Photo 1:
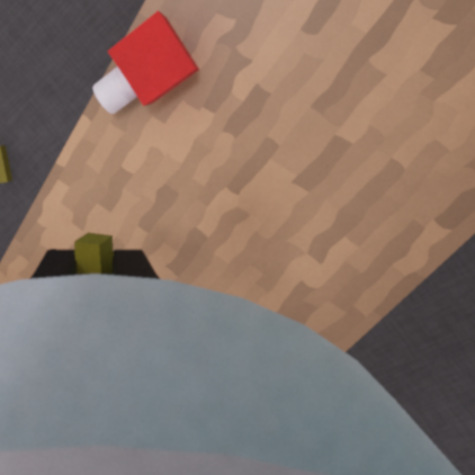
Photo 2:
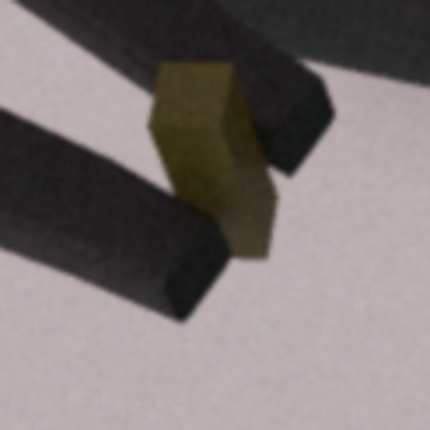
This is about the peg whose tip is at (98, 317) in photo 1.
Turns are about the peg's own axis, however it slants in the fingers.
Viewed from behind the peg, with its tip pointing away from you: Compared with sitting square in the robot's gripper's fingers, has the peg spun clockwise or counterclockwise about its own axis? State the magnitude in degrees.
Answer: clockwise, 28.8 degrees
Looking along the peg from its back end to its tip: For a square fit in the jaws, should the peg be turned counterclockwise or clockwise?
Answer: counterclockwise
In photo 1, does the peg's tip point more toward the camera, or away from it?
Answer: away
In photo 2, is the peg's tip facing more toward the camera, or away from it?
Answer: toward
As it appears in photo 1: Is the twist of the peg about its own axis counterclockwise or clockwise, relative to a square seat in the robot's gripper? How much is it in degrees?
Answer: clockwise, 28.8 degrees
